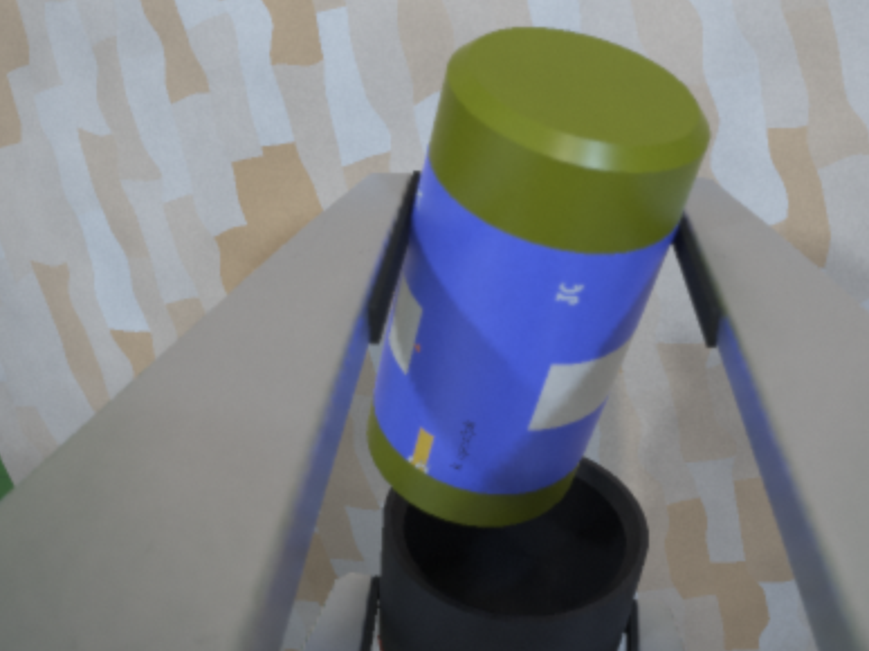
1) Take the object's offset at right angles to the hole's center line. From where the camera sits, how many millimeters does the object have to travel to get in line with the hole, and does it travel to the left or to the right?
9 mm, to the right

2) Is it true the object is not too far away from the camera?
No

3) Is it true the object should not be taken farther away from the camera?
Yes

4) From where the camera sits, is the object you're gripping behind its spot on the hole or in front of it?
Behind

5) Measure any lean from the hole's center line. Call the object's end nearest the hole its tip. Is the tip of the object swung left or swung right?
It's swung left.

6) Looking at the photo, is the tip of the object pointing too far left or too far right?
It's pointing too far left.

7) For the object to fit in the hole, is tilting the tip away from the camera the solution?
No

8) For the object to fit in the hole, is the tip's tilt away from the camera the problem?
Yes

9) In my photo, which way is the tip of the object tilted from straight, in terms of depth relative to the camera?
Away from the camera
